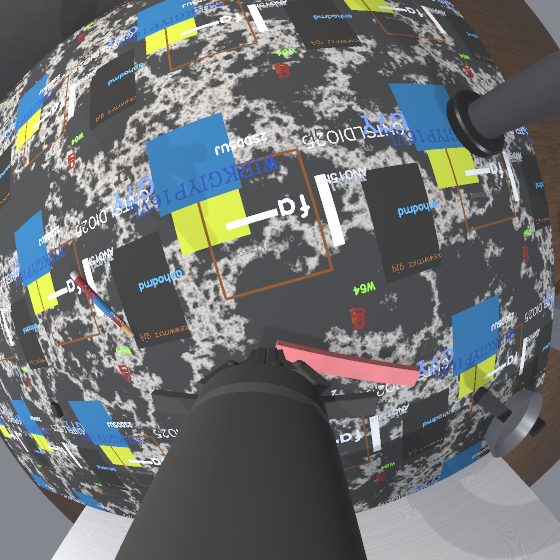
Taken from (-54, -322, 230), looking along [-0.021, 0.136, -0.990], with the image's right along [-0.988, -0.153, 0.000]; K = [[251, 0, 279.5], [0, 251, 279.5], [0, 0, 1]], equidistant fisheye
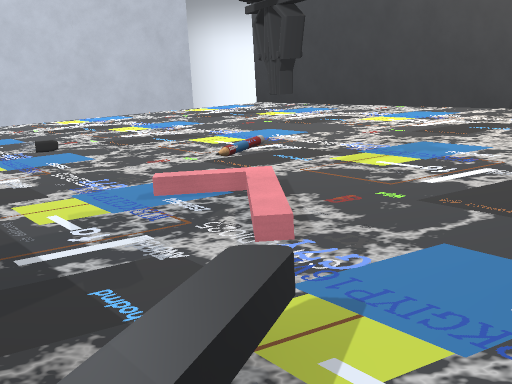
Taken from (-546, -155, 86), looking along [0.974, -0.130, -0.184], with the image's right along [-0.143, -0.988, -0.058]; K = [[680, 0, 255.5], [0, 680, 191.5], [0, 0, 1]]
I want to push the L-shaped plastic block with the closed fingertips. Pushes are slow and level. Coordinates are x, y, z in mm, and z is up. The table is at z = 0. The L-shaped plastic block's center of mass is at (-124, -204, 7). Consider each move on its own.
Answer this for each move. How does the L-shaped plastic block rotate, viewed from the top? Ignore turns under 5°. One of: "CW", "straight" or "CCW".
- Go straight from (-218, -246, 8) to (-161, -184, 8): CW
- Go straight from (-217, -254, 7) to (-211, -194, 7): CW
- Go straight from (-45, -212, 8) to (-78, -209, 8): straight
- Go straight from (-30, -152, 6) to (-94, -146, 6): CCW
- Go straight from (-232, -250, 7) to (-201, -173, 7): CW
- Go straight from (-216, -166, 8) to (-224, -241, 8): CCW
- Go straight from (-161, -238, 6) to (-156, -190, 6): CW
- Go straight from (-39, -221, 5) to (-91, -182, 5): CCW
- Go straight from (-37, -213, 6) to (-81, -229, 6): CW
